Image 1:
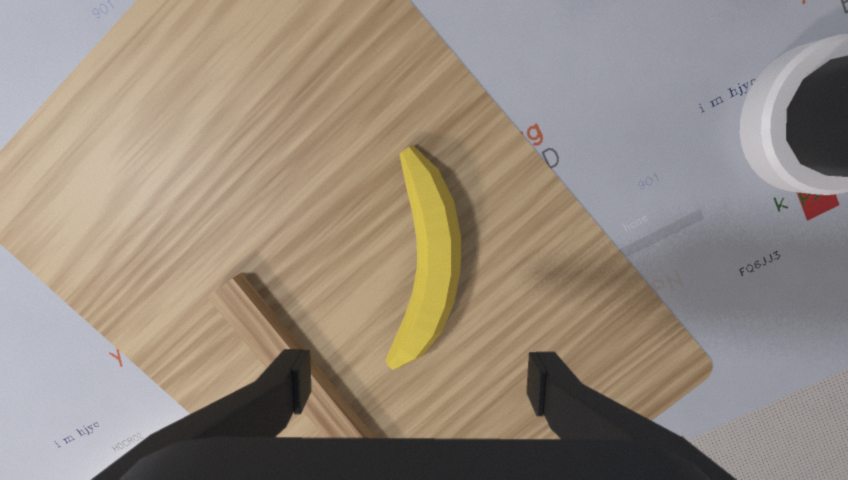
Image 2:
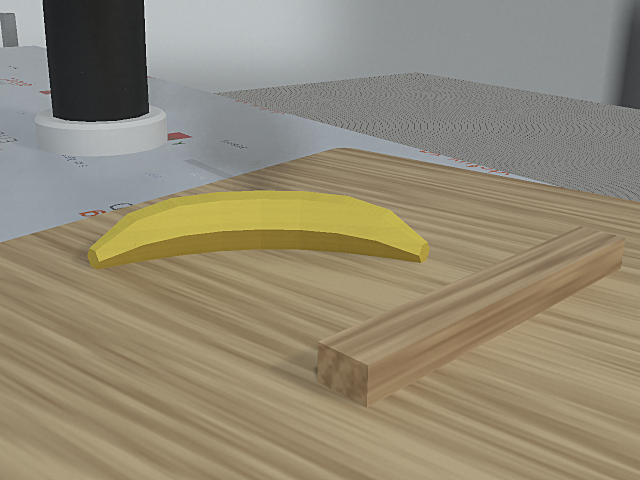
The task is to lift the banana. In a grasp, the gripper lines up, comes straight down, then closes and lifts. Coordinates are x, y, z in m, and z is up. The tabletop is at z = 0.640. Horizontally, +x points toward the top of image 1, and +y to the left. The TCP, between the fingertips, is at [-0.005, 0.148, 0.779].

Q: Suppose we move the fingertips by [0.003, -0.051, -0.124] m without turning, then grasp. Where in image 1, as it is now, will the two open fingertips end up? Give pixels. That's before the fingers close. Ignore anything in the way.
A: [441, 269] and [562, 270]

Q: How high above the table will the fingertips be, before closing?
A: 0.014 m

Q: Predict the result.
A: A finger hits the banana on the way in.
